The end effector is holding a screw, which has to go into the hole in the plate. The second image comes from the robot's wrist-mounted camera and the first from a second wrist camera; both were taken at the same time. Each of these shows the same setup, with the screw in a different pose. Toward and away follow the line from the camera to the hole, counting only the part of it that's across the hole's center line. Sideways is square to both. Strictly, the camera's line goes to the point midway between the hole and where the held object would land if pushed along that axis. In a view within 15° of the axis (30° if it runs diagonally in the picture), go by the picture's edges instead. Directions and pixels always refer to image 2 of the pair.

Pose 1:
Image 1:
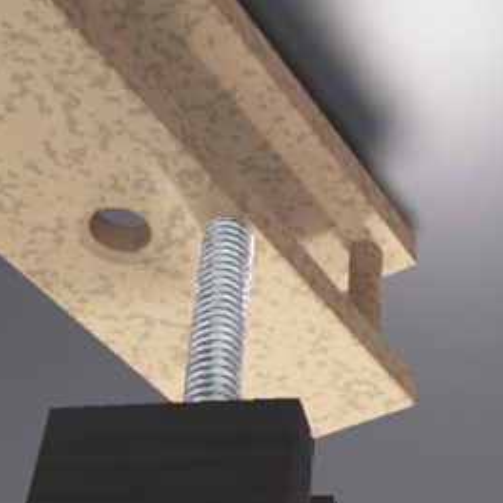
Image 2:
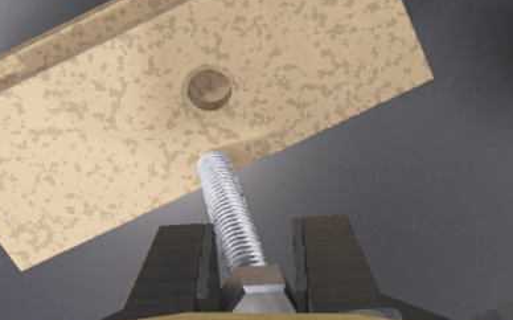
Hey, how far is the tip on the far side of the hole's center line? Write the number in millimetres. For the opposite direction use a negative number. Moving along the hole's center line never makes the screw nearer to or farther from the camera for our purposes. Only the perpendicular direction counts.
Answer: +13
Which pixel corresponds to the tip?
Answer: (214, 165)
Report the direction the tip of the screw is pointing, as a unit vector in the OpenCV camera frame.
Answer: [-0.25, -0.47, 0.85]
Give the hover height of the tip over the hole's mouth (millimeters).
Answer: 1 mm

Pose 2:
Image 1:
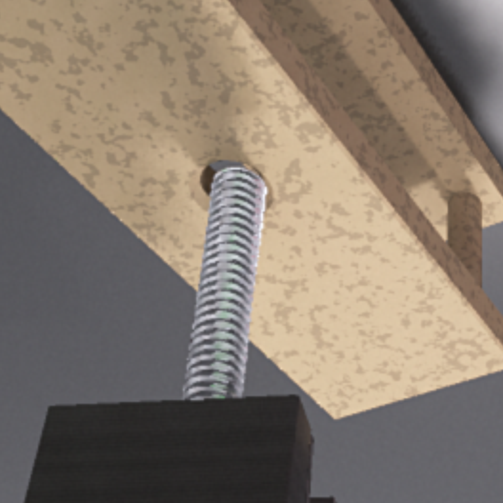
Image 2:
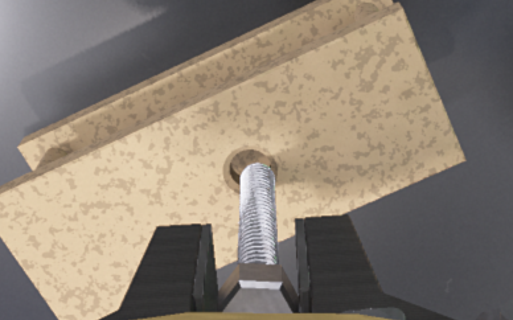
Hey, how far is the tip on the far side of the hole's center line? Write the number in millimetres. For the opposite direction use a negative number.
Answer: +1
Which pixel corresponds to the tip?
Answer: (257, 177)
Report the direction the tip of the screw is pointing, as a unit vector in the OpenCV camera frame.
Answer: [-0.07, -0.41, 0.91]
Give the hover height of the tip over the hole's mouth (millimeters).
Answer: 0 mm

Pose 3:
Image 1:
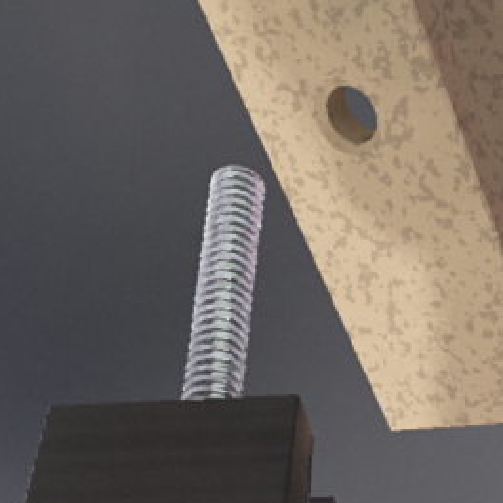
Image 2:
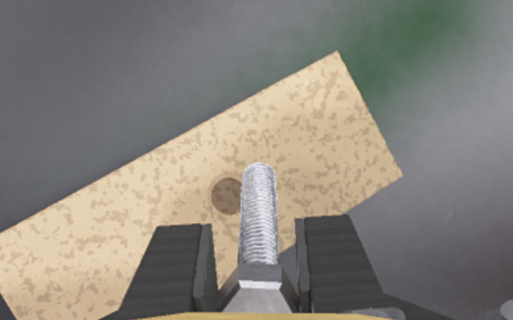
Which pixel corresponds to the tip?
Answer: (259, 177)
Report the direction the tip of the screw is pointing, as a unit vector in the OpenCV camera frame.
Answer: [-0.07, -0.41, 0.91]
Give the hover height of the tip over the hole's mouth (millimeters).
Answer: 20 mm

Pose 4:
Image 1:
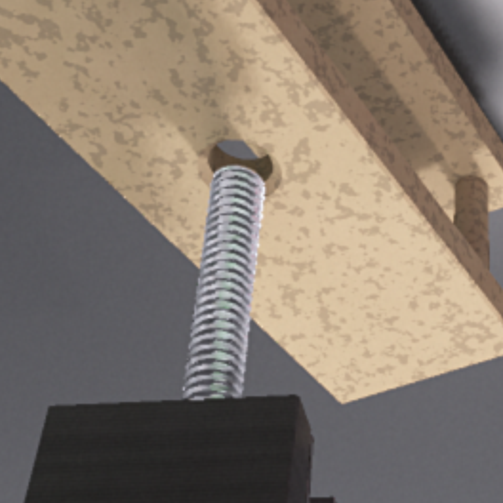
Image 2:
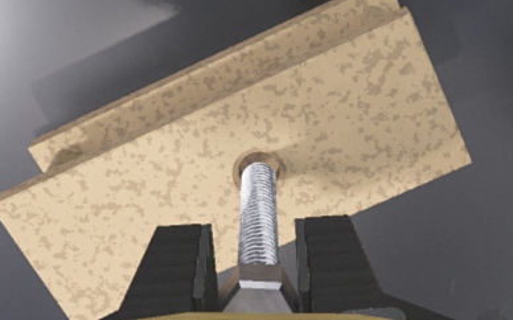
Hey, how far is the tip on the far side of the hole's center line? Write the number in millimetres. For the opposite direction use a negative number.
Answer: 0
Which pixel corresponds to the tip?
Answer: (259, 177)
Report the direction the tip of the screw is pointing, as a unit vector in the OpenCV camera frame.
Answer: [-0.07, -0.41, 0.91]
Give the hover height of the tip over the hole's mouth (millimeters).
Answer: 2 mm

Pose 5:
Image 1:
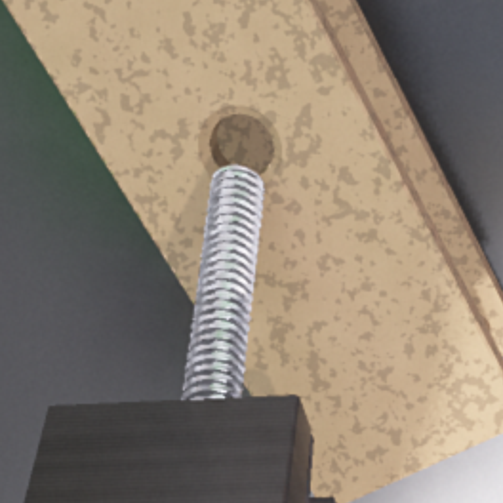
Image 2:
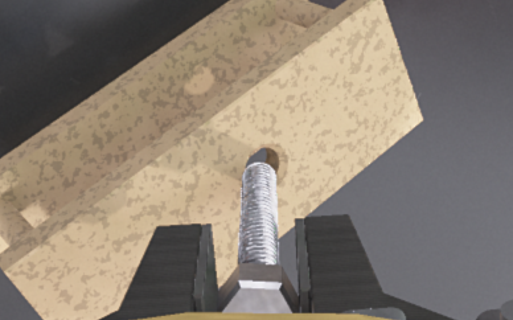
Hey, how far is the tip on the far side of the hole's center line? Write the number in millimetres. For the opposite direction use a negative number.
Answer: -2
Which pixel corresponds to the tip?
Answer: (259, 177)
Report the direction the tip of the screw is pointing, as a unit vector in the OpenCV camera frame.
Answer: [-0.07, -0.41, 0.91]
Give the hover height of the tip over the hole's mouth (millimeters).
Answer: 3 mm

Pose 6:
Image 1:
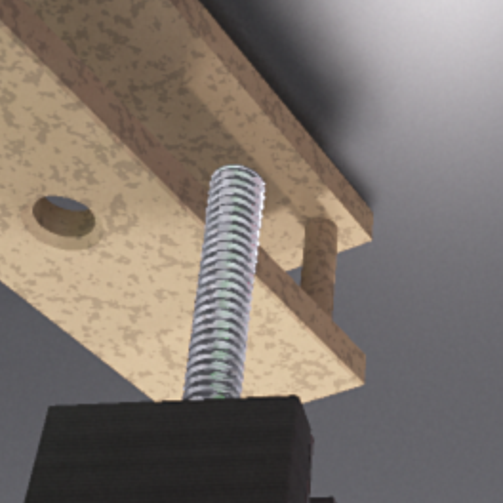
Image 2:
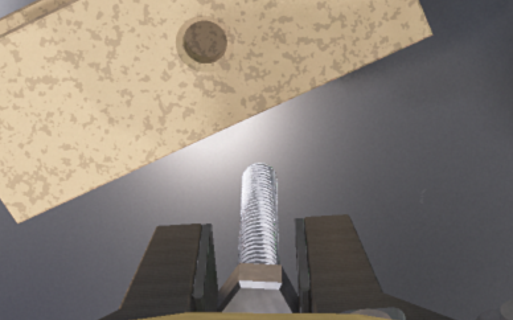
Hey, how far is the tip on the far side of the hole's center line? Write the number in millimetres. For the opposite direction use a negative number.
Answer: +22
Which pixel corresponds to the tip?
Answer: (259, 177)
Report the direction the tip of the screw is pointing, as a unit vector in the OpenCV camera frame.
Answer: [-0.07, -0.41, 0.91]
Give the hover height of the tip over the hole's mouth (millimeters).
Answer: 2 mm
